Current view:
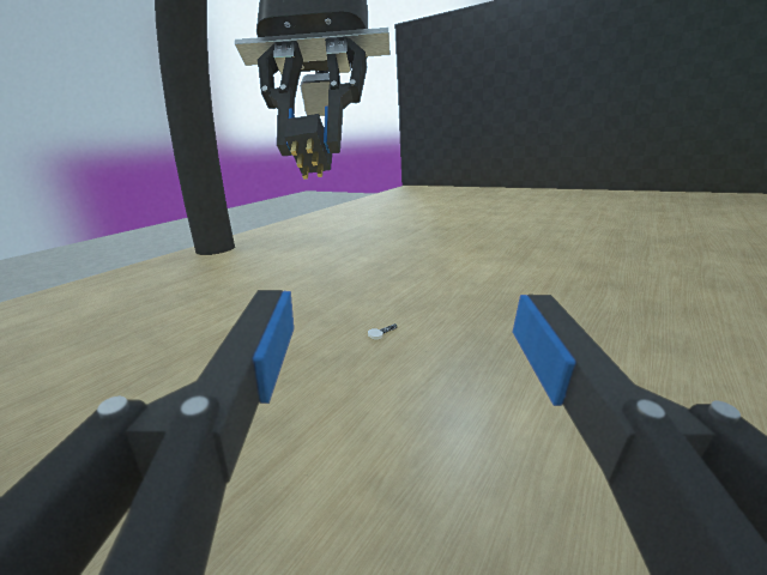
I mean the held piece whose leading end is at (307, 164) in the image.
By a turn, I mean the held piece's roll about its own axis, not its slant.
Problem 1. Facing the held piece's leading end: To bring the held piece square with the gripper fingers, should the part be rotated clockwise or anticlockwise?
clockwise
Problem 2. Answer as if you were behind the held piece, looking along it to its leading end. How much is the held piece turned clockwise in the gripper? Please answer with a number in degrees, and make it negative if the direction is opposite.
6
